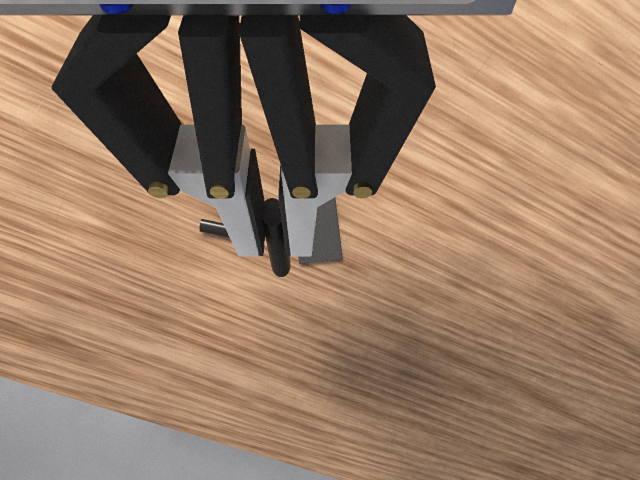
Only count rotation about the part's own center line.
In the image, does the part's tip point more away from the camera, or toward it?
away

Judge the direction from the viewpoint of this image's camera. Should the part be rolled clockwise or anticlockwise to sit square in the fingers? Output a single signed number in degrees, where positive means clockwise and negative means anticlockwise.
8
